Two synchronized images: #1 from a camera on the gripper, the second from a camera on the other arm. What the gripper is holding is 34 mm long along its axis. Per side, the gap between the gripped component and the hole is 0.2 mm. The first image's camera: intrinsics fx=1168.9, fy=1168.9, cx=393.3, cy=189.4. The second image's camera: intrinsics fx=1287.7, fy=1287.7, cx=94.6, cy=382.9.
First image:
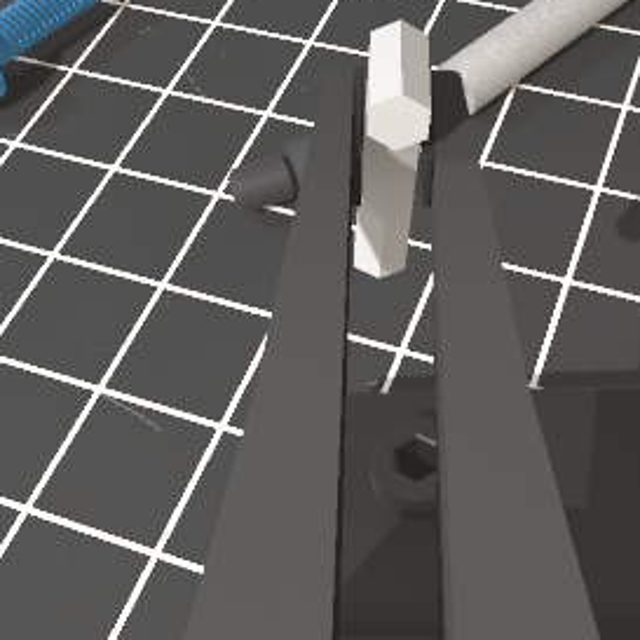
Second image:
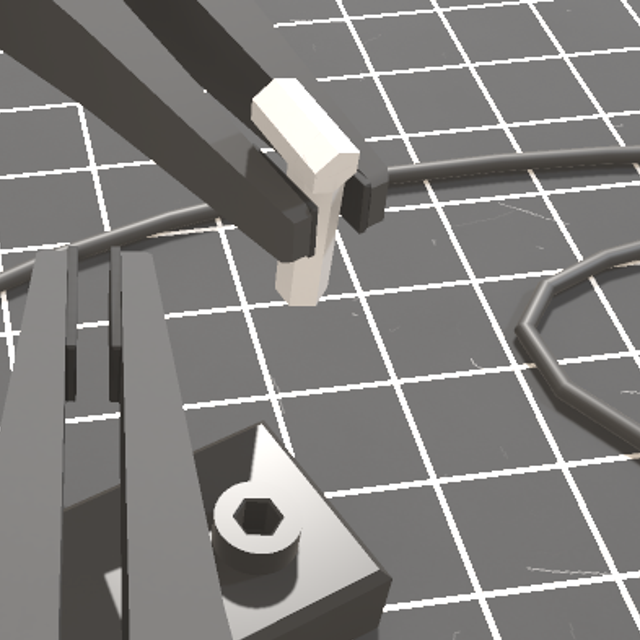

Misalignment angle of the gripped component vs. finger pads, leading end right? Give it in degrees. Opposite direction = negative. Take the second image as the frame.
4
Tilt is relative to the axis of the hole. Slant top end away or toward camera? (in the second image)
away
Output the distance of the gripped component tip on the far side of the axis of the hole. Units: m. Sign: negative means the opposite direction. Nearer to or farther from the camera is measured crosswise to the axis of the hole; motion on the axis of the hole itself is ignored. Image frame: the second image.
0.003
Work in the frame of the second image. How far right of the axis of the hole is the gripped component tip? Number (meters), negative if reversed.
0.001
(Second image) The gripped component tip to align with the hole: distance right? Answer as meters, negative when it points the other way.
-0.001
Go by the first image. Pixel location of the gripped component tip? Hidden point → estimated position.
[379, 260]
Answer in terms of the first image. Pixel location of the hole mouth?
[416, 457]
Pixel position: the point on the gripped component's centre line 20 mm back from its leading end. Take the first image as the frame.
[391, 138]
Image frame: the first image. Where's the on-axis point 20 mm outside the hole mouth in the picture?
[411, 392]
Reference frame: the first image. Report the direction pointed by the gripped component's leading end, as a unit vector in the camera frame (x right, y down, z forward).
[-0.08, 0.76, 0.64]
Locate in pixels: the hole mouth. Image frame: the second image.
[258, 516]
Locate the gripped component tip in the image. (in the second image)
[300, 289]
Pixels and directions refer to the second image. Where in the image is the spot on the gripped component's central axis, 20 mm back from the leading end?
[312, 203]
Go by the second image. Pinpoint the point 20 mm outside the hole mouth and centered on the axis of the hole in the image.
[268, 446]
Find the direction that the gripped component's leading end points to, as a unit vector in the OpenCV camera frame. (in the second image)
[0.06, 0.50, 0.86]
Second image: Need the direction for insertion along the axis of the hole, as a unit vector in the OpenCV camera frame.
[0.01, 0.66, 0.75]
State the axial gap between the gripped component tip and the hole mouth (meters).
0.054
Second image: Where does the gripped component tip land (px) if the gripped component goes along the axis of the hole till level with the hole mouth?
[267, 505]
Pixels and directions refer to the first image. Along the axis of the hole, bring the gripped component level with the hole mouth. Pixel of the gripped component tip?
[400, 464]
